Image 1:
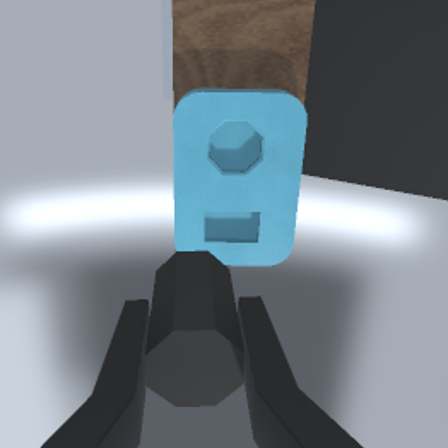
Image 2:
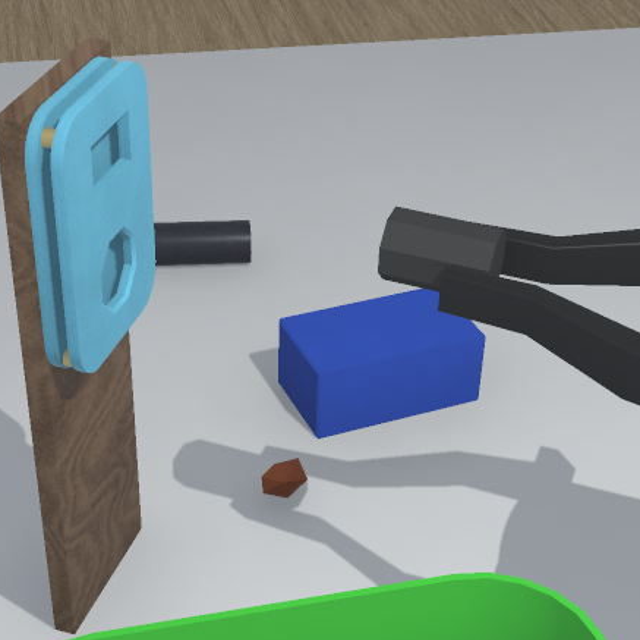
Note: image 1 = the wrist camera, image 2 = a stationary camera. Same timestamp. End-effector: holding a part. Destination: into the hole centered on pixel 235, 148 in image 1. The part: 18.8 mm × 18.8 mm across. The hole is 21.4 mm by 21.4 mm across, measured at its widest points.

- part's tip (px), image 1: [193, 283]
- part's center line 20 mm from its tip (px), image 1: [194, 334]
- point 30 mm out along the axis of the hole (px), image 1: [241, 171]
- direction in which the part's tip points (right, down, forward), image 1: [-0.03, -0.37, 0.93]
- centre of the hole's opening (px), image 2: [119, 270]
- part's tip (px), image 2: [389, 243]
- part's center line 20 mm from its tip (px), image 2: [459, 258]
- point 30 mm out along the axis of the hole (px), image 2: [218, 290]
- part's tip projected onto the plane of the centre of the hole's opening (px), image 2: [137, 196]
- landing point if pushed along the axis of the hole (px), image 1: [197, 183]
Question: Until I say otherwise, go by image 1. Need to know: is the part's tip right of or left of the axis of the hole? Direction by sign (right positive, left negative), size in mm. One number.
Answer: -16.6
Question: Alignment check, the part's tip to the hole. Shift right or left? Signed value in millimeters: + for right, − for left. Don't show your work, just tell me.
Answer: 16.6
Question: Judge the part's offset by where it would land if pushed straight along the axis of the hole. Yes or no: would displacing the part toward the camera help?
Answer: Yes
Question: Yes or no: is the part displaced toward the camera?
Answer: No
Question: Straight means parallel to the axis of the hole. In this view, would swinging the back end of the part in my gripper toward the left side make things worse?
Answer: No
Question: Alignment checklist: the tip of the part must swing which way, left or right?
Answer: right
